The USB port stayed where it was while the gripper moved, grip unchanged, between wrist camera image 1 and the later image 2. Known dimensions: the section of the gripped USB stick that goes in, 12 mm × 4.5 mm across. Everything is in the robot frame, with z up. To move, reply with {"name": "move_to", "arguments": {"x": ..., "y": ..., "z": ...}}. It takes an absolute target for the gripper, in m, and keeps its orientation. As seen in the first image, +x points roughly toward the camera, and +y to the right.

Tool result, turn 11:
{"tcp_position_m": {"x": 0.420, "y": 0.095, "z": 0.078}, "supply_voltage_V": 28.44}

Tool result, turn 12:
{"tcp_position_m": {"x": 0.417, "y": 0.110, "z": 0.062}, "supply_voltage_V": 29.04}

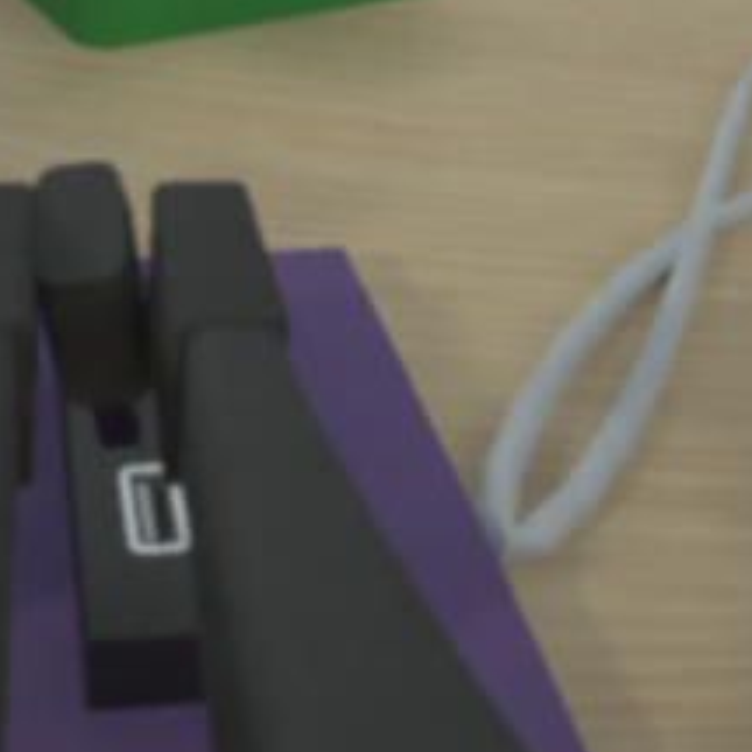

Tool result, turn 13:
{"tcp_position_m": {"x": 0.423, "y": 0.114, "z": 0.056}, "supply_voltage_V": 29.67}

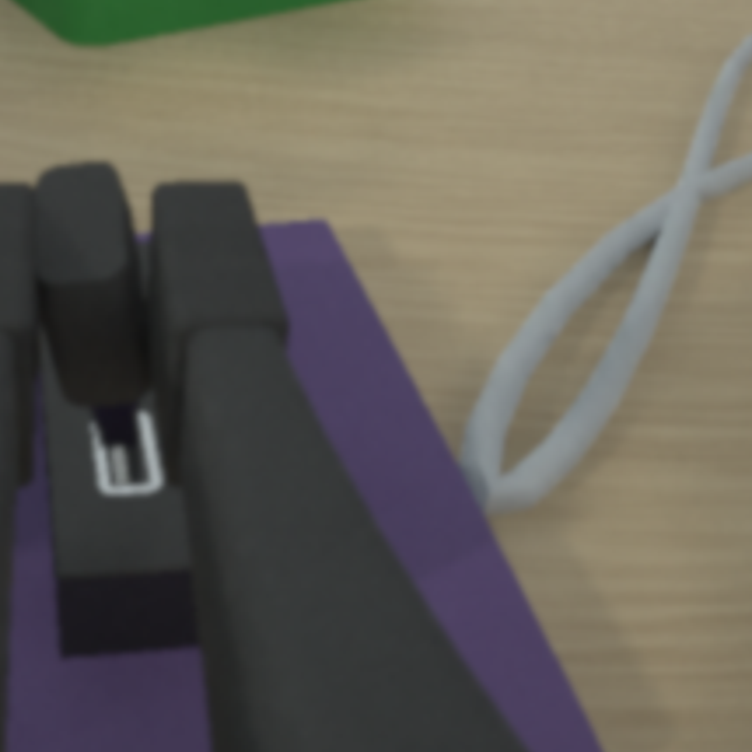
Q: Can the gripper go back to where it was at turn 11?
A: {"name": "move_to", "arguments": {"x": 0.420, "y": 0.095, "z": 0.078}}
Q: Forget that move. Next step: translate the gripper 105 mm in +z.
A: {"name": "move_to", "arguments": {"x": 0.423, "y": 0.114, "z": 0.161}}
